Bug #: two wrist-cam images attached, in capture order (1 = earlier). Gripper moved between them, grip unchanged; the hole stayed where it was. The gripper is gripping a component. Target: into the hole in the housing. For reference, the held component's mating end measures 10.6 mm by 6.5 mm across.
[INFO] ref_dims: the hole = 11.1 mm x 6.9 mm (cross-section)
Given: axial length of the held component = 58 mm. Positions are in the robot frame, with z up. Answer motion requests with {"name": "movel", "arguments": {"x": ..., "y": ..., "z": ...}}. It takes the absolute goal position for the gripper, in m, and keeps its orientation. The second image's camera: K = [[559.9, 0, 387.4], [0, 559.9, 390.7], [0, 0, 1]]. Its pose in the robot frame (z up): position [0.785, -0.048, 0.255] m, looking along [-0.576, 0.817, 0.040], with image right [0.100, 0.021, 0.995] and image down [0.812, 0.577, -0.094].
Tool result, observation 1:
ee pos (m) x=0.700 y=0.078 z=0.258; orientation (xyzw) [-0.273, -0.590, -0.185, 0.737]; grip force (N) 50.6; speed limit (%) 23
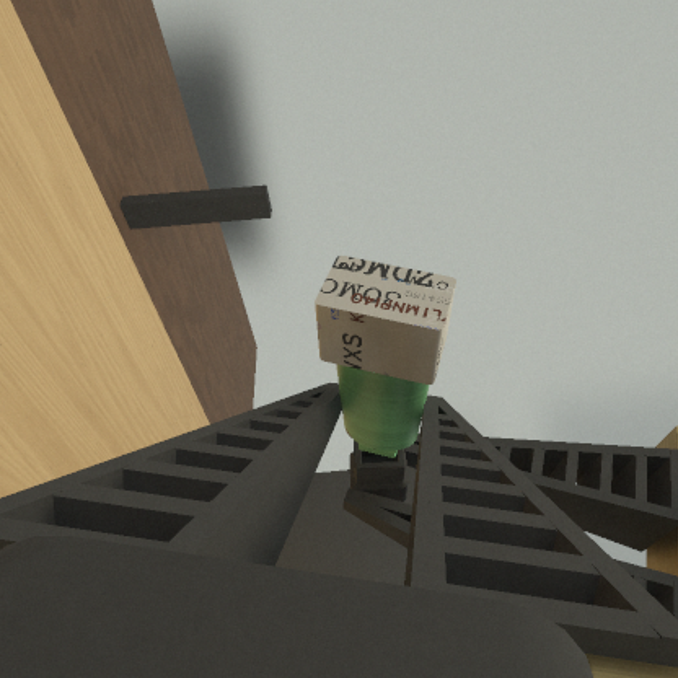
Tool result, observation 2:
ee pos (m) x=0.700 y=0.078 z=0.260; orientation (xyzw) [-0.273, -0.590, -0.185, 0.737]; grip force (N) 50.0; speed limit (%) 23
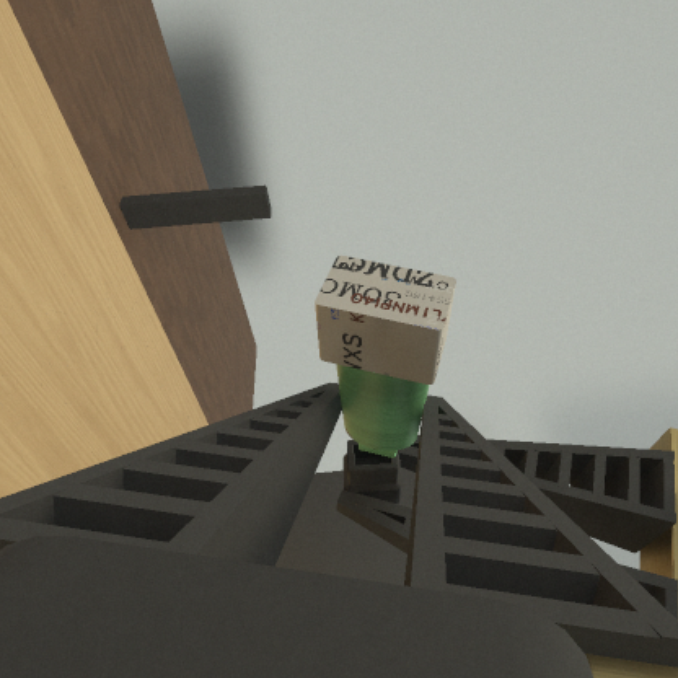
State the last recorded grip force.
50.0 N
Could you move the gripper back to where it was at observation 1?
{"name": "movel", "arguments": {"x": 0.700, "y": 0.078, "z": 0.258}}
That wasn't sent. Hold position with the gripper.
{"name": "movel", "arguments": {"x": 0.700, "y": 0.078, "z": 0.260}}
